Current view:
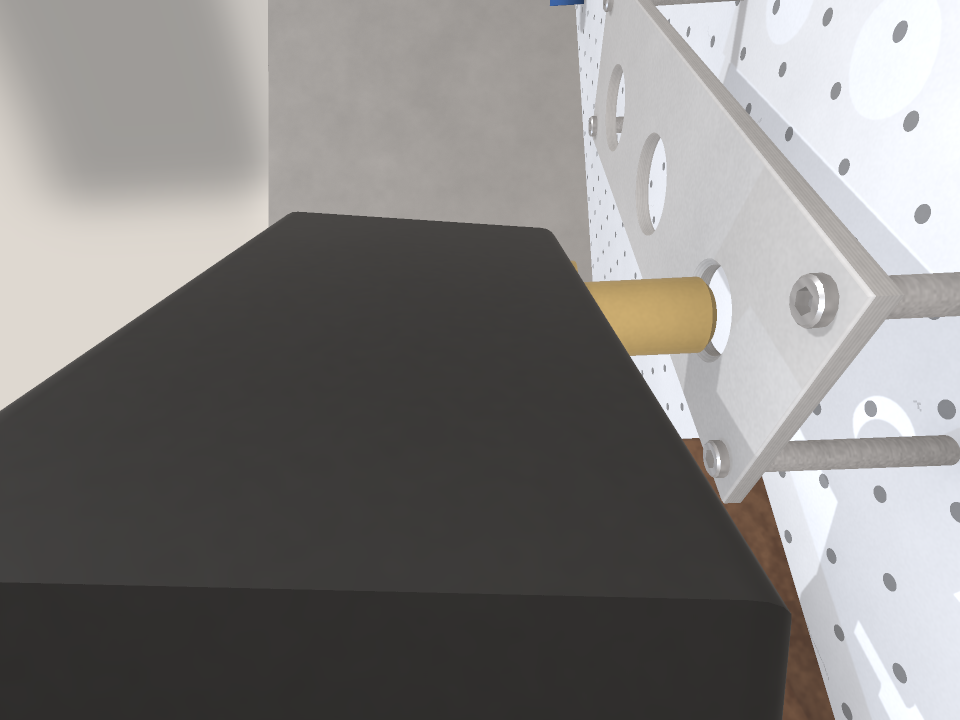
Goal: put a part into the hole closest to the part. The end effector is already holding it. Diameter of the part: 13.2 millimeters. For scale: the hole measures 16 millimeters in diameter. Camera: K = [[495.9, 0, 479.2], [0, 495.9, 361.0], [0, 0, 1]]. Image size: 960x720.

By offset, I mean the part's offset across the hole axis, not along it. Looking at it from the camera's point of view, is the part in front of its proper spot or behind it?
front
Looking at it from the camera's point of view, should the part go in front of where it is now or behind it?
behind
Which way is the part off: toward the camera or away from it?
Toward the camera, 0.9 mm.
